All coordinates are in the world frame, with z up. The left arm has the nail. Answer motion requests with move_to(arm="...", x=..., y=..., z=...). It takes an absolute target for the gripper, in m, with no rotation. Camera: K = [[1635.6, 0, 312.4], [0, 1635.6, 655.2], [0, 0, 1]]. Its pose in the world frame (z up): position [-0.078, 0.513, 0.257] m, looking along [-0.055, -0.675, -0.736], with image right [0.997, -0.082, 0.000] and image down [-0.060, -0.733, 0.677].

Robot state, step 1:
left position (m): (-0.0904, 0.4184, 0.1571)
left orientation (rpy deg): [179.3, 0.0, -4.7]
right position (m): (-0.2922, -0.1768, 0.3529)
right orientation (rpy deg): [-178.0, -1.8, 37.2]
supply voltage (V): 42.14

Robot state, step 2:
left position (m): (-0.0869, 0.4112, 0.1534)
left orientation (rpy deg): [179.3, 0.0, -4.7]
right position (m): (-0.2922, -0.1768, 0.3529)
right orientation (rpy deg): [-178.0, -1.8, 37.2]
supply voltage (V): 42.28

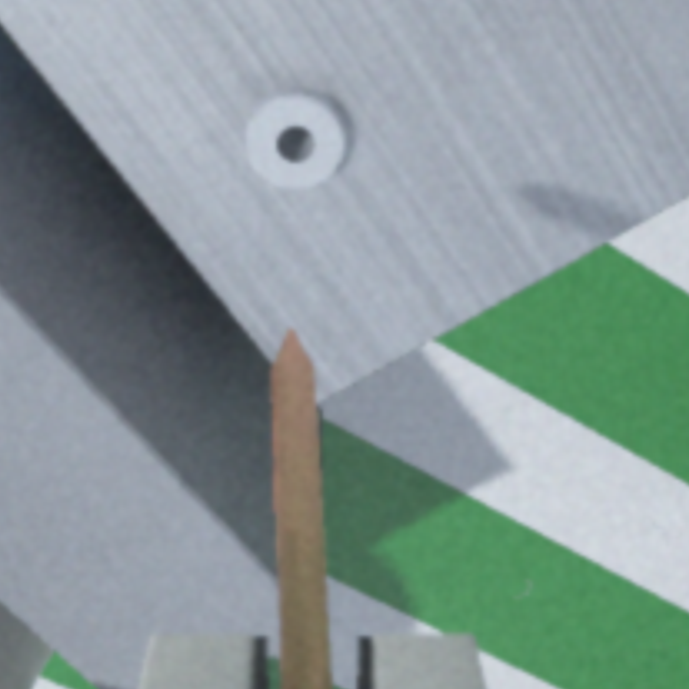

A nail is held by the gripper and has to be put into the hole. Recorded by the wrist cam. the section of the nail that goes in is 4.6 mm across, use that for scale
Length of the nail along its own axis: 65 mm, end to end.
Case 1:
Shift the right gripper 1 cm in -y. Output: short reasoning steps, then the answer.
Now at (-0.2922, -0.1768, 0.3529)
Move by (0.0000, -0.0100, 0.0000)
x: -0.2922 + 0.0000 = -0.2922
y: -0.1768 - 0.0100 = -0.1868
z: 0.3529 + 0.0000 = 0.3529
Final answer: move_to(arm="right", x=-0.2922, y=-0.1868, z=0.3529)
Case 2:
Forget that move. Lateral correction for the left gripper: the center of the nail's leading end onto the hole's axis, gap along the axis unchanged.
move_to(arm="left", x=-0.0867, y=0.4112, z=0.1534)
